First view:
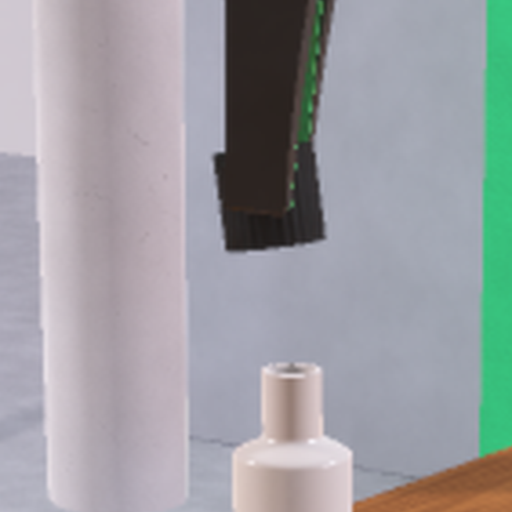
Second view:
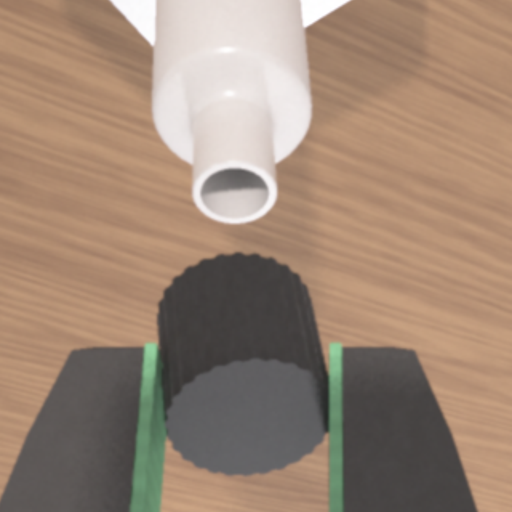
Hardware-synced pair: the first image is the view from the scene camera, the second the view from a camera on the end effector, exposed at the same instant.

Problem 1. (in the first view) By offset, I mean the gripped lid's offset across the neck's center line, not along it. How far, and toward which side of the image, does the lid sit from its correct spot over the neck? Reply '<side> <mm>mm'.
left 2.8mm

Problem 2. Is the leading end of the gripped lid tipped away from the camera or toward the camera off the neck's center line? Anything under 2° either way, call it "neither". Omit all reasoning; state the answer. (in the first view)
Toward

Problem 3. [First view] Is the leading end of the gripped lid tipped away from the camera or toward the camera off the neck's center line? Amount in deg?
Toward, 6°

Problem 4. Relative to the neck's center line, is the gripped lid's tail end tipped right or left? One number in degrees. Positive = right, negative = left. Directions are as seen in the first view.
-7

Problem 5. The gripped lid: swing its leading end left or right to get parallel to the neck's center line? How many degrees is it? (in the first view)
Left, 7°
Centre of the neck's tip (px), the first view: [291, 369]
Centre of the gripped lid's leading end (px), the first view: [276, 244]
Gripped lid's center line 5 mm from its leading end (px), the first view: [272, 217]
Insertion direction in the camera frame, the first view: [-0.01, 0.93, 0.36]
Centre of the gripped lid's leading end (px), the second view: [235, 314]
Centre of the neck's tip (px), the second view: [234, 193]
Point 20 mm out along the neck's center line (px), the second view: [238, 308]
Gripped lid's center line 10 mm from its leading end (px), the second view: [243, 372]
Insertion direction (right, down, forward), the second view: [-0.07, -0.82, 0.56]
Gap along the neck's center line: 23.1 mm
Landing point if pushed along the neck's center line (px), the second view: [231, 178]
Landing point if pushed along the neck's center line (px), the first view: [277, 369]

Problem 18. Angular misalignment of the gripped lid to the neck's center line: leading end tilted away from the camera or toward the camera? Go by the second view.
Away

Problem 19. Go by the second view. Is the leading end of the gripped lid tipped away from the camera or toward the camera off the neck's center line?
Away
